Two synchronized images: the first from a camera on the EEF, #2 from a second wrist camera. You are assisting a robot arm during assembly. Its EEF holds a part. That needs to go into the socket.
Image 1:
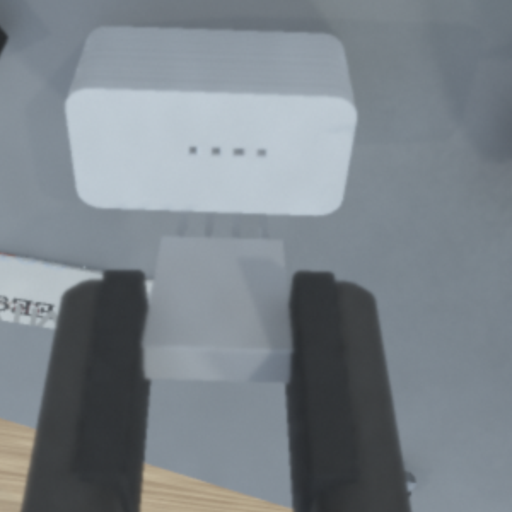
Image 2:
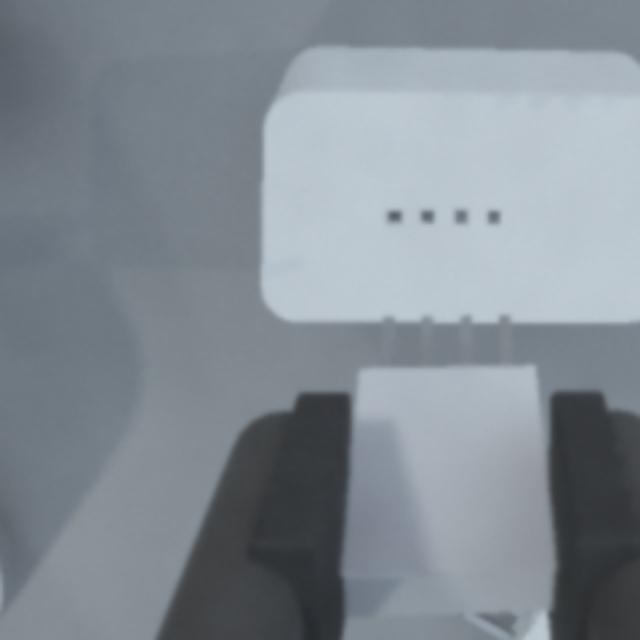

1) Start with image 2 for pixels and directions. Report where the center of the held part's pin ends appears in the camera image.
[446, 320]
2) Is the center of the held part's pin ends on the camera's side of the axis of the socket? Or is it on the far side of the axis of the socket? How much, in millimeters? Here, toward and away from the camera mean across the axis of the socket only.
far side, 4.0 mm
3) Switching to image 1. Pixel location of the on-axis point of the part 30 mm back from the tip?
[218, 330]
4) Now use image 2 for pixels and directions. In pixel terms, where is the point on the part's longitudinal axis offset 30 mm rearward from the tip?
[448, 529]
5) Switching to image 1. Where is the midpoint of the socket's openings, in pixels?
[227, 152]
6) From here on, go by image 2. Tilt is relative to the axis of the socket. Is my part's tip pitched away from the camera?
No.
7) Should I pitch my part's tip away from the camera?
Yes.
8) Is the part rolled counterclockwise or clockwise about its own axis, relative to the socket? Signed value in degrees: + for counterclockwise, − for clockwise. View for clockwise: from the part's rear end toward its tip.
+1
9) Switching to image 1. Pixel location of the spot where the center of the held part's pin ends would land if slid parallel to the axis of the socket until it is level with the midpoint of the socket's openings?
[226, 138]
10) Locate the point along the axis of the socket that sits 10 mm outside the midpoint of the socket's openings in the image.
[226, 185]
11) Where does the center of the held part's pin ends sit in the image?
[223, 216]
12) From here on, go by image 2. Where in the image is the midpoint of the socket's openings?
[444, 217]
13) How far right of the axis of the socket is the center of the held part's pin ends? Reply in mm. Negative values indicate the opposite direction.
+0.2
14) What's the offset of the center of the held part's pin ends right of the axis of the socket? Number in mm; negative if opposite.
+0.2
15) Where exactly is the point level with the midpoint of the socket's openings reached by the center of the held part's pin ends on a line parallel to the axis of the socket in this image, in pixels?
[445, 243]
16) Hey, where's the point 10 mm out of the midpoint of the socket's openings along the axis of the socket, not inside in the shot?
[444, 248]
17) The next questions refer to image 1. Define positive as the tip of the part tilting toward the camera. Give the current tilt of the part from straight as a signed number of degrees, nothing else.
-14
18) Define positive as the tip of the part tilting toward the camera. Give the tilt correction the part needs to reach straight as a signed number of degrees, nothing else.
14
